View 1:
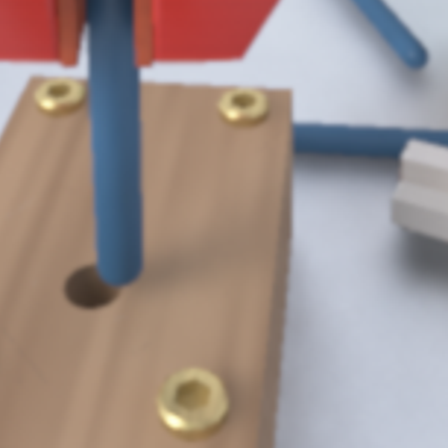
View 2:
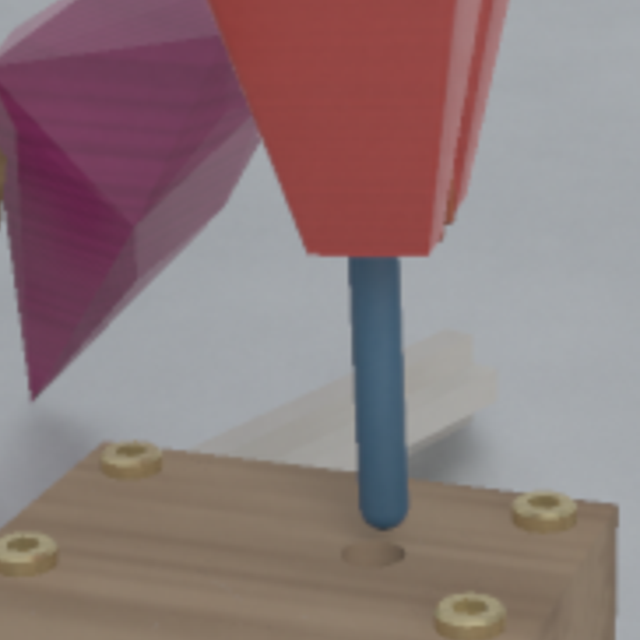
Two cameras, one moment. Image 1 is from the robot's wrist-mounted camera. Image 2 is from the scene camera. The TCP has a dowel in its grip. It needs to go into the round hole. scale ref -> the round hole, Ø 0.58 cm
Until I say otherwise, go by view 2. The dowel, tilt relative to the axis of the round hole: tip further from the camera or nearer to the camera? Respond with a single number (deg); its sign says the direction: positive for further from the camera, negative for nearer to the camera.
-2.9
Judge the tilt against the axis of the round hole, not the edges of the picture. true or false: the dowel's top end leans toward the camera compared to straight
false
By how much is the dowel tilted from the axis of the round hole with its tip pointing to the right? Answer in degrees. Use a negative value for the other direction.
1.4
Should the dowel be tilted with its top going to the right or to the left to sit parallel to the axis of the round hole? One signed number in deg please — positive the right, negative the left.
1.4
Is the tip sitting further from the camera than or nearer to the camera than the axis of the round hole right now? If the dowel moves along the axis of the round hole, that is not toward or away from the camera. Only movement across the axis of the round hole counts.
further
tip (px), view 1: [120, 279]
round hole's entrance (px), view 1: [93, 286]
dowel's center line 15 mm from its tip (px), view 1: [116, 148]
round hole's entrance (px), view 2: [372, 554]
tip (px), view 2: [385, 528]
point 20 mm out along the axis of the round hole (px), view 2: [369, 341]
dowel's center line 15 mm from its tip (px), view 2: [378, 368]
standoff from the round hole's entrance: 1.3 mm
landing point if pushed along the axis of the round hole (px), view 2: [385, 541]
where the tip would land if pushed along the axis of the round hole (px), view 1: [121, 289]
